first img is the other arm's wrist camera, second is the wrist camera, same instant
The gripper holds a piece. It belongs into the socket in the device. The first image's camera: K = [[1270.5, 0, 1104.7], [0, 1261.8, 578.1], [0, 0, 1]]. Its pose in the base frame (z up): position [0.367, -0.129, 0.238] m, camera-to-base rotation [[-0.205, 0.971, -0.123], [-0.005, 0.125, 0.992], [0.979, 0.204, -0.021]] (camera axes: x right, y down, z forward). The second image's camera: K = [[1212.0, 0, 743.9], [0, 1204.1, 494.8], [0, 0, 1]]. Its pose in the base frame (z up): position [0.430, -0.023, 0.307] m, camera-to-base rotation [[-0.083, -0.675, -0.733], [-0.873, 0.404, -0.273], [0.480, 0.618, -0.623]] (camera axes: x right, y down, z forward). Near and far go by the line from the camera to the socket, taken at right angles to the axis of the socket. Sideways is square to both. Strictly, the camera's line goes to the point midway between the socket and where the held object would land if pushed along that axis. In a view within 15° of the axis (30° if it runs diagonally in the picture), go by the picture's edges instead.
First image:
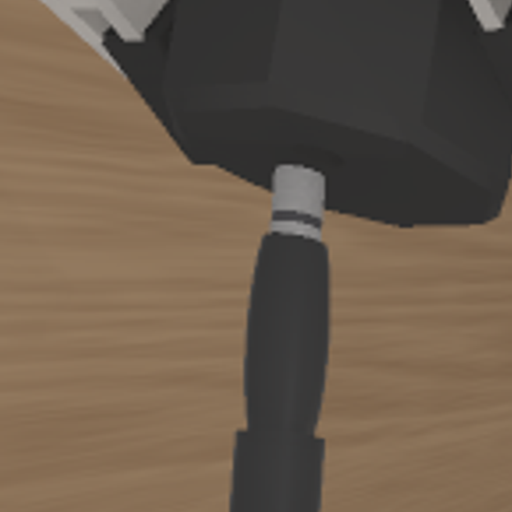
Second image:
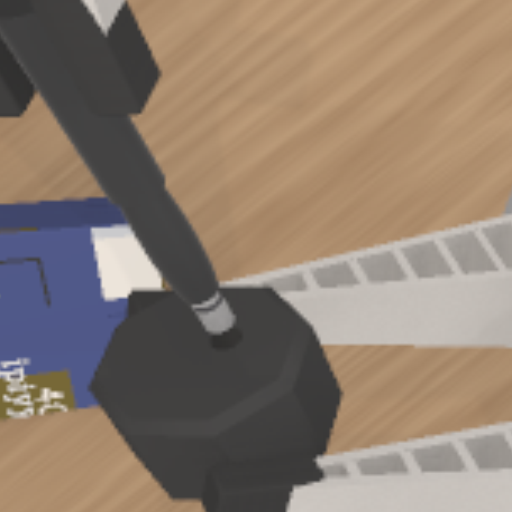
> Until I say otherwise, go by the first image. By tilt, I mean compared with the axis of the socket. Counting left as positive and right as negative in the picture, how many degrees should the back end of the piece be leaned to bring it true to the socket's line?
4°
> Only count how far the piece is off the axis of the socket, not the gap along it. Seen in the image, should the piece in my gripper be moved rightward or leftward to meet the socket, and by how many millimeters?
Rightward, 1.1 mm
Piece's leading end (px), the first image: [300, 173]
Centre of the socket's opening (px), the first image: [318, 155]
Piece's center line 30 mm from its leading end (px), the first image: [277, 486]
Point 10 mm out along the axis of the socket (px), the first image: [301, 255]
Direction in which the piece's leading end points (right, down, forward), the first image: [0.02, -1.00, 0.08]
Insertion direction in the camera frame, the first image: [0.08, -0.99, 0.13]
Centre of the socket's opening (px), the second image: [226, 338]
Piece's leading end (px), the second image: [219, 322]
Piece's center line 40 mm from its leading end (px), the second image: [74, 86]
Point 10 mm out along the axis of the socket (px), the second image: [198, 286]
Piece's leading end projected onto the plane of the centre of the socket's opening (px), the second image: [225, 332]
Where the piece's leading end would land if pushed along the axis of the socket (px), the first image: [303, 153]
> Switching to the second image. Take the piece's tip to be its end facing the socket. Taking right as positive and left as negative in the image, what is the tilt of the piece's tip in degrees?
3°
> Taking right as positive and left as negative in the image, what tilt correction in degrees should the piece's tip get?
-3°
